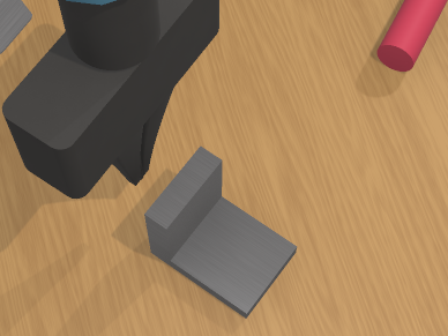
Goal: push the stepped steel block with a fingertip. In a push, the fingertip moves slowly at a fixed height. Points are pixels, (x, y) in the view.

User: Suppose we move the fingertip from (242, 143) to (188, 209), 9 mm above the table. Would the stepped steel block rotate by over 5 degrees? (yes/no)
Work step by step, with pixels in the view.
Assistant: In the view, it goes mostly down.
The center of mass is at (204, 227). Projected to the push's height, it's at (204, 234).
The push's line passes left of the center of mass.
Pushing down, left of the center of mass, turns it counterclockwise.
Answer: yes
